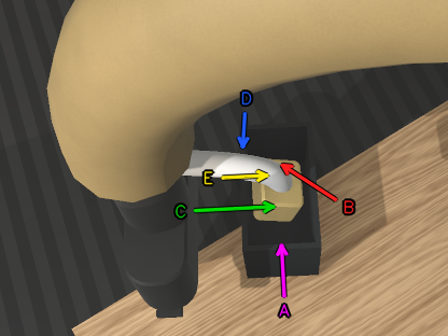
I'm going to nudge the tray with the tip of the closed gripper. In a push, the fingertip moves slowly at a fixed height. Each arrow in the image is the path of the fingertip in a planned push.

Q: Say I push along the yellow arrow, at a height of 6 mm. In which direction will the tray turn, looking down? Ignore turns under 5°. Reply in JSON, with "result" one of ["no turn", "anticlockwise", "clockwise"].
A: {"result": "clockwise"}
